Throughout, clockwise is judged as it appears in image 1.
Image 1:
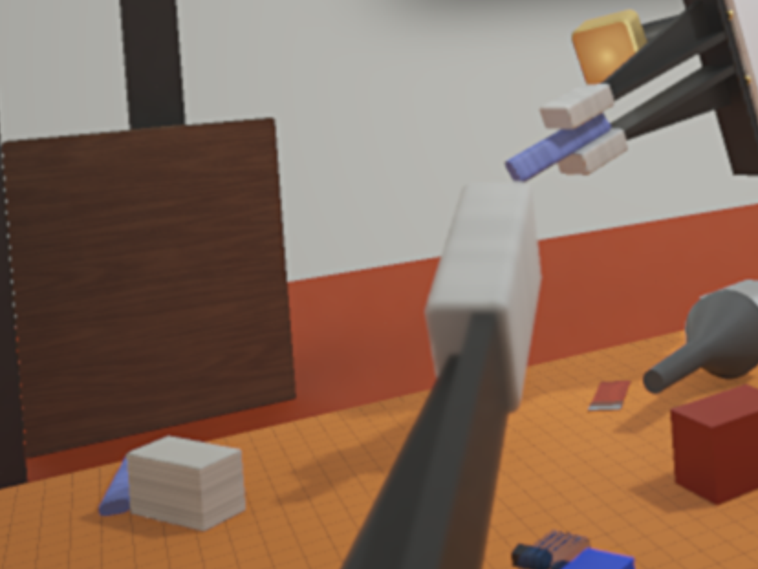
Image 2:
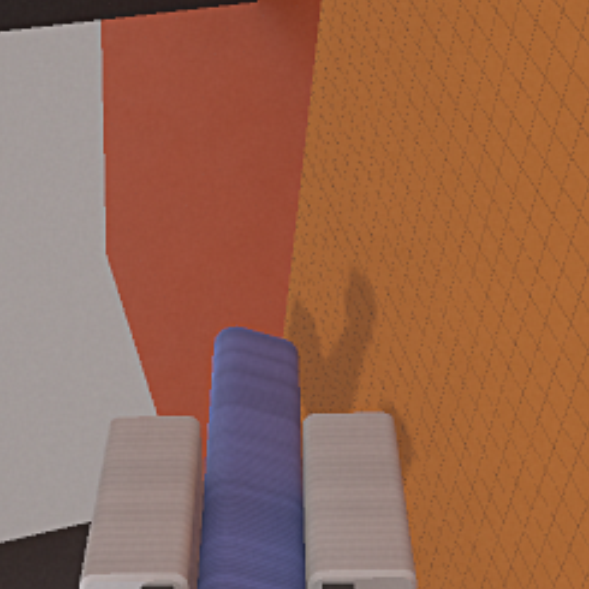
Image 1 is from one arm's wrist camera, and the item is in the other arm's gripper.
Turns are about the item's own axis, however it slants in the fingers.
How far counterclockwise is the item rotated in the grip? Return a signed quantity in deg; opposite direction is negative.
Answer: 19
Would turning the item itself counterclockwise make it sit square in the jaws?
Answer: No
